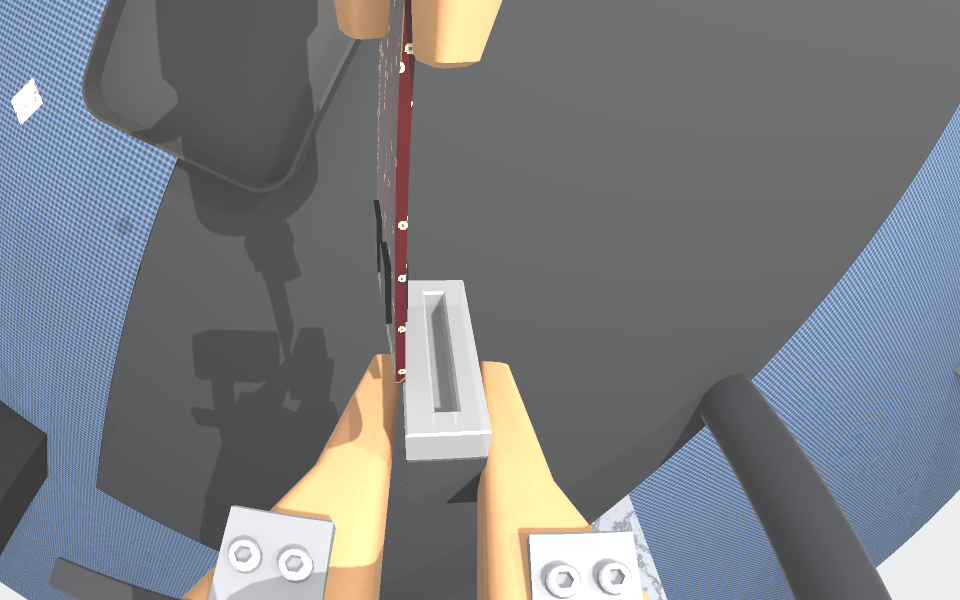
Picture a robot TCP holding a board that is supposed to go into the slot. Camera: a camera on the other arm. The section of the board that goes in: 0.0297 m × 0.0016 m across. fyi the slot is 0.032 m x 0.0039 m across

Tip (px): (390, 324)
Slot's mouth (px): (438, 344)
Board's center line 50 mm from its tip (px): (393, 57)
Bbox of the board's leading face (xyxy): [378, 277, 405, 384]
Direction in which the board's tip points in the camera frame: [-0.11, 0.76, 0.64]
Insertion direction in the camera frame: [-0.09, 0.79, 0.61]
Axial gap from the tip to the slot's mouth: 1.2 mm
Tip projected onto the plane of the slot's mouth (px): (390, 329)
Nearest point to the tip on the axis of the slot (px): (439, 339)
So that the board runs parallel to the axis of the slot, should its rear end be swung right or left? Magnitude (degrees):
Left, 1 degree
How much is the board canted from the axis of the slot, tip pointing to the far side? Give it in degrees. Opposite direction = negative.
2
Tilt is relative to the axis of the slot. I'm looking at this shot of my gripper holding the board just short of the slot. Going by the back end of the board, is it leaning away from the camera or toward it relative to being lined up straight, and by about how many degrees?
Toward the camera, 2°
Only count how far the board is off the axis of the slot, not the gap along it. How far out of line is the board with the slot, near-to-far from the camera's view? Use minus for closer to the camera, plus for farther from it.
+4.1 mm
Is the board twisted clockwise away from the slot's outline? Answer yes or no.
No
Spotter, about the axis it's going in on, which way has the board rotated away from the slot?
Counterclockwise
